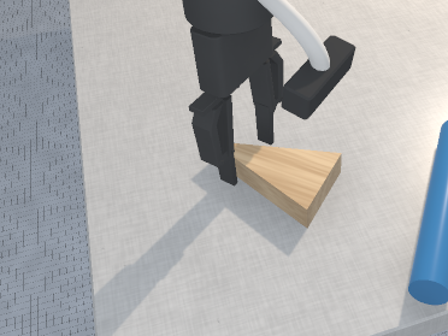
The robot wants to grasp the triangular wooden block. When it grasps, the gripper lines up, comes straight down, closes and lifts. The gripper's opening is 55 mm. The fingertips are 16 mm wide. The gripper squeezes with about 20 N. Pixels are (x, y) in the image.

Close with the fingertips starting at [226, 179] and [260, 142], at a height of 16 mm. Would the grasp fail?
No
